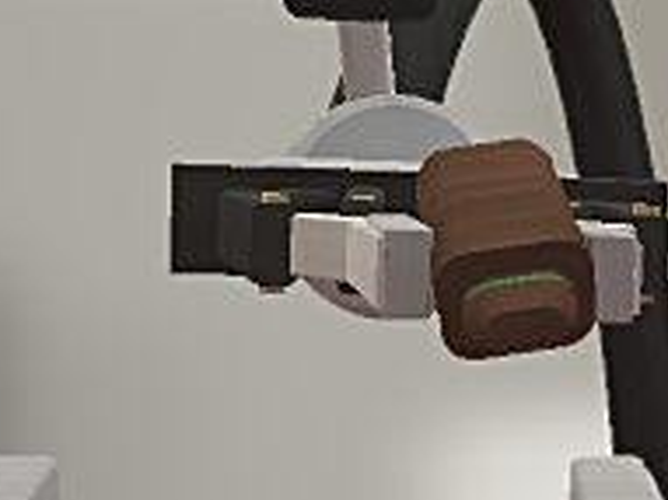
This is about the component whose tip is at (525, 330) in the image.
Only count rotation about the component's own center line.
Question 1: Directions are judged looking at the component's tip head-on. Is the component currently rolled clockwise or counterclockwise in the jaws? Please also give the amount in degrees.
counterclockwise, 11°
